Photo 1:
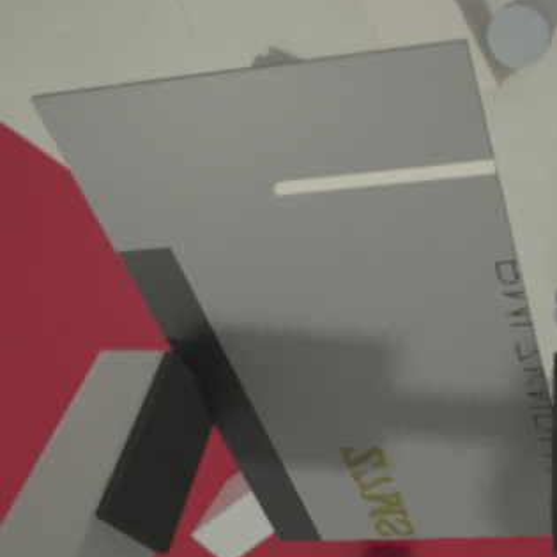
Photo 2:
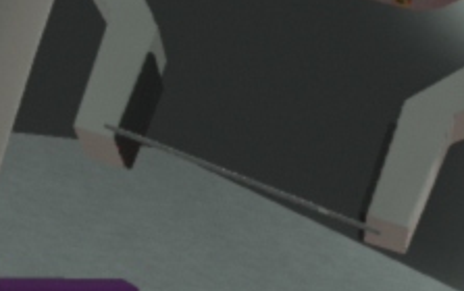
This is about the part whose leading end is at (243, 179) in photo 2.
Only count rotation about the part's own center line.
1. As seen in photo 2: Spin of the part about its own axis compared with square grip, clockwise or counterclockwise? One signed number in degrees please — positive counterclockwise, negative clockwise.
-4.5

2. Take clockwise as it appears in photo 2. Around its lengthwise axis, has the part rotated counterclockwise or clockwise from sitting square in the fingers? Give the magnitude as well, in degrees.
Clockwise, 4.5°

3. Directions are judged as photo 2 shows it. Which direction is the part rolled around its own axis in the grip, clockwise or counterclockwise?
Clockwise

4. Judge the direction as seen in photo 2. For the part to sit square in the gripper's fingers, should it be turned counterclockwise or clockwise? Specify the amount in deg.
Counterclockwise, 4.5°
